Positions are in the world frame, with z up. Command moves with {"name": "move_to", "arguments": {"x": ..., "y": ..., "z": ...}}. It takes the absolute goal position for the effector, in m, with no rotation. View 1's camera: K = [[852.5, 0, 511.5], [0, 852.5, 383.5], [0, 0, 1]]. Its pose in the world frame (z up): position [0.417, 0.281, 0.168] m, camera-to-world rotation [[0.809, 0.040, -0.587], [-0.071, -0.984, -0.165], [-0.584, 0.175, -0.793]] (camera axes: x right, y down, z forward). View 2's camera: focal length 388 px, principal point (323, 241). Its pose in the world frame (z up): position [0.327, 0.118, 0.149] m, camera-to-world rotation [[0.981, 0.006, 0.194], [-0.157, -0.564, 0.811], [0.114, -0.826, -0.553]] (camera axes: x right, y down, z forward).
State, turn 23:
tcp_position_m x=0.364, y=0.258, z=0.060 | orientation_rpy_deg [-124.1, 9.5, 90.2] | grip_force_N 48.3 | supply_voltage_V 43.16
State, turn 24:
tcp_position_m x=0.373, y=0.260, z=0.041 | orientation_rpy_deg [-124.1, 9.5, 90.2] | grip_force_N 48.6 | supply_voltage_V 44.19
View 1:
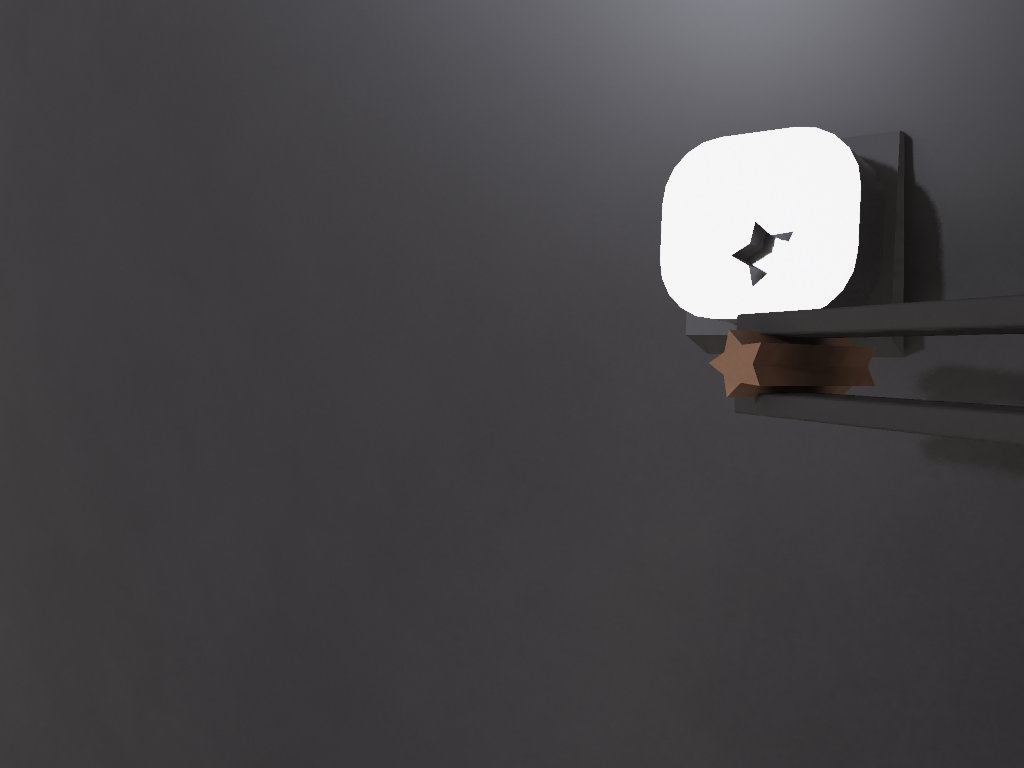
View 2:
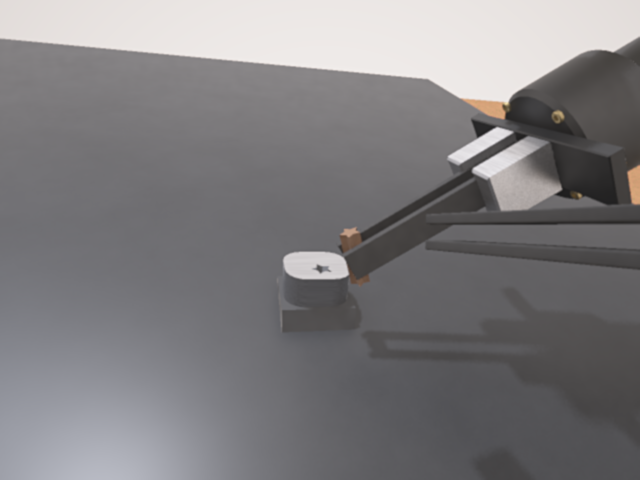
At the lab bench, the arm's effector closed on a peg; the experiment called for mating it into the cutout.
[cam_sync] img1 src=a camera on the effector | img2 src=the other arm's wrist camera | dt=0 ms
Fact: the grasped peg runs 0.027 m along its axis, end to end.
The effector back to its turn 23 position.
{"name": "move_to", "arguments": {"x": 0.364, "y": 0.258, "z": 0.060}}

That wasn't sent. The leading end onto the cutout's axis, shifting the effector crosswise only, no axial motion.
{"name": "move_to", "arguments": {"x": 0.357, "y": 0.278, "z": 0.037}}
